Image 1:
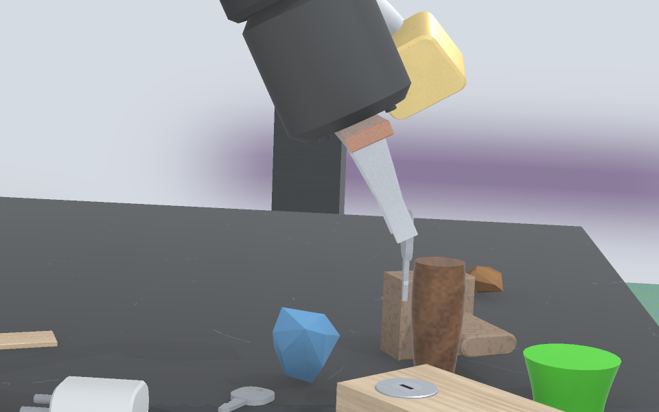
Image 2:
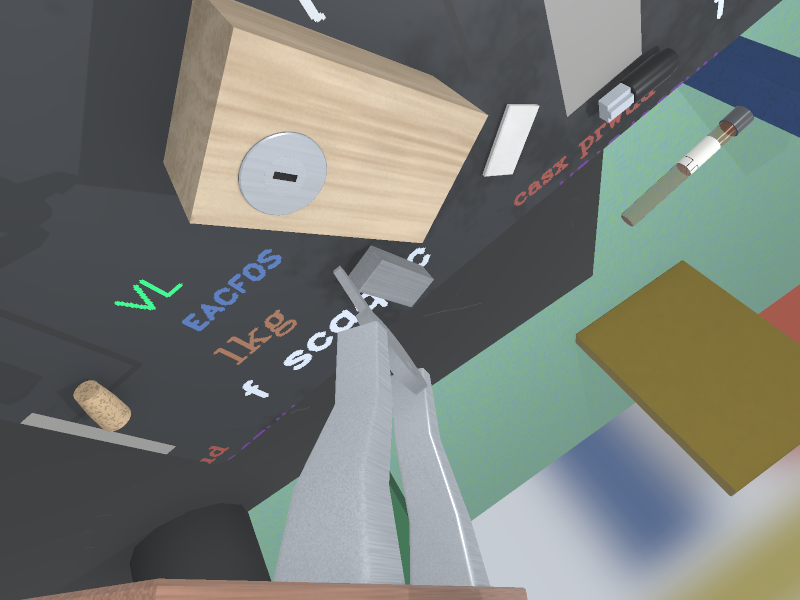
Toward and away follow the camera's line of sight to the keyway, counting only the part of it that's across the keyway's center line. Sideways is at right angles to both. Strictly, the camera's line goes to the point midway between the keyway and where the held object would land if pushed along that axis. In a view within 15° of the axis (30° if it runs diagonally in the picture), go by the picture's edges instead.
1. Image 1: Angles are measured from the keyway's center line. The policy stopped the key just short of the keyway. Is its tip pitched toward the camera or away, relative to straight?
Its tip is pitched away from the camera.
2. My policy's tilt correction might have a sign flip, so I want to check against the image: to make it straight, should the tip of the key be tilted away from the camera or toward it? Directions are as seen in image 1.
The tip should be tilted toward the camera.
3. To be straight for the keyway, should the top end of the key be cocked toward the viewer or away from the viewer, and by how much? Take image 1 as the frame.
Away from the viewer, 3°
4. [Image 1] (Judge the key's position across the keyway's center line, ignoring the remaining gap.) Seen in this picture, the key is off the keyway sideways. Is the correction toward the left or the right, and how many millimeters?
Toward the right, 3 mm
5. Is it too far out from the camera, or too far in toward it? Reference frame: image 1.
Too far in toward the camera, 5 mm.
